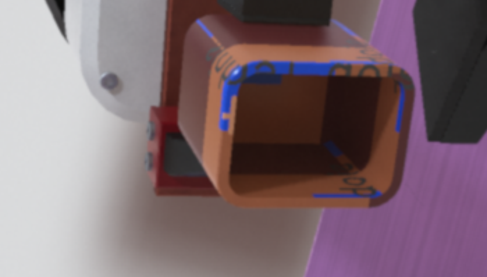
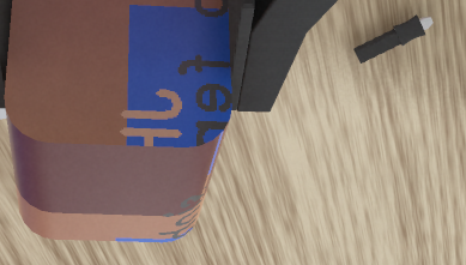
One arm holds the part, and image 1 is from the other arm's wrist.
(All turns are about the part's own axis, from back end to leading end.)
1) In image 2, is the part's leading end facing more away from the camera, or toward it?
Away
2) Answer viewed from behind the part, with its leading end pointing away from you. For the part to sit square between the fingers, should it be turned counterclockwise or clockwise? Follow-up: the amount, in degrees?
0 deg
